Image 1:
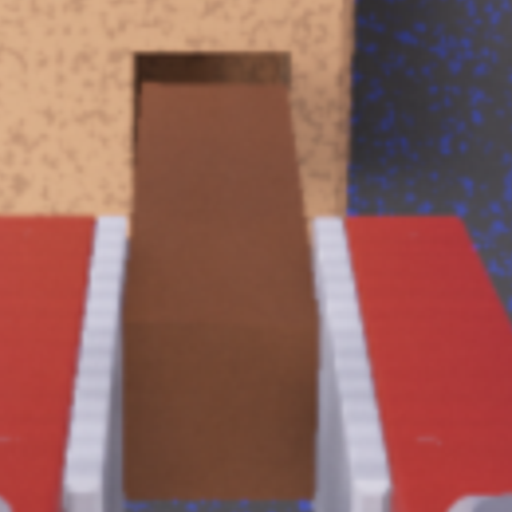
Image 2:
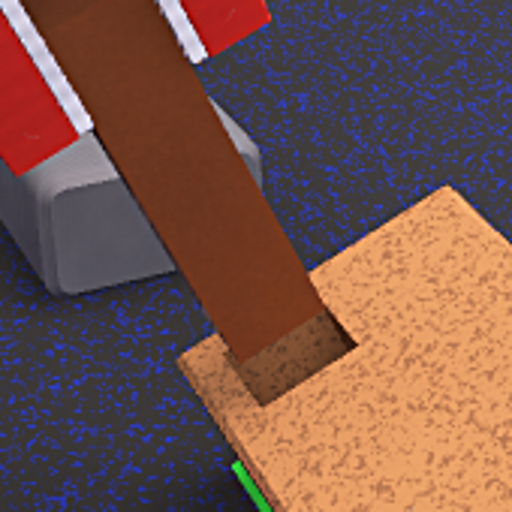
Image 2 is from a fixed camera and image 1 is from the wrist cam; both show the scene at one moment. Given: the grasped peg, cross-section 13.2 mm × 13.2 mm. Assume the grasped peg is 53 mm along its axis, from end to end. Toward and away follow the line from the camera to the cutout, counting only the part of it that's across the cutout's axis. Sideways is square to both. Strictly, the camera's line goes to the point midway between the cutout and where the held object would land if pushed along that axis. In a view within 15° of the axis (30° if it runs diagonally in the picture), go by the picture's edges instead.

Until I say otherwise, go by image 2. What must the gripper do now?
It's lined up and straight, so guide it straight in.
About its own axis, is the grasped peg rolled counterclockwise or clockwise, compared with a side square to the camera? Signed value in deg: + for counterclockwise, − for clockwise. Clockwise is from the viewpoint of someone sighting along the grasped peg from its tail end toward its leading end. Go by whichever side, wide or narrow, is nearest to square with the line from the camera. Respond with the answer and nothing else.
+4
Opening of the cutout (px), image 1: [210, 127]
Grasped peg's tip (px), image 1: [213, 152]
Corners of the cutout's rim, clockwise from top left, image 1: [131, 51], [291, 52], [287, 202], [131, 201]
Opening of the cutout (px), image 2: [289, 349]
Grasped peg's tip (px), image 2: [265, 312]
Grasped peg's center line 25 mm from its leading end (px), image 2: [180, 169]
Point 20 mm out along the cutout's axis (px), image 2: [225, 240]
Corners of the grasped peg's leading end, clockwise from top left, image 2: [205, 316], [289, 262], [326, 308], [239, 364]
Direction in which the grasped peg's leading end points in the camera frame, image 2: [0.37, 0.71, 0.60]
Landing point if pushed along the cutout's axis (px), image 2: [287, 350]
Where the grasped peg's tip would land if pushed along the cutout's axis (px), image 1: [213, 127]
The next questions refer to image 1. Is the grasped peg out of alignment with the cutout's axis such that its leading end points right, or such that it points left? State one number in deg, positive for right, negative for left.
0
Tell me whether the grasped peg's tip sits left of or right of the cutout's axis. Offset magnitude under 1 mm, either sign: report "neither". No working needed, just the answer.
neither
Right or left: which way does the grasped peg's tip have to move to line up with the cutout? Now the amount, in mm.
0 mm
